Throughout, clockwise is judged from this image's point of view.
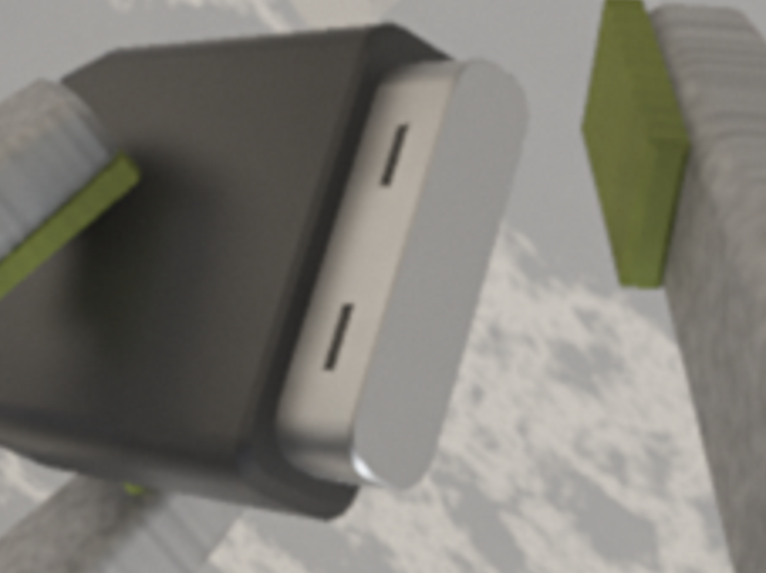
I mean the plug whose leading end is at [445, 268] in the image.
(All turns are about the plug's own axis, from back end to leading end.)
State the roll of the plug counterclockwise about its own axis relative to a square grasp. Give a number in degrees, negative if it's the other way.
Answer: 22
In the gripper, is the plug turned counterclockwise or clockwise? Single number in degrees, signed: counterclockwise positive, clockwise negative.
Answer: 22
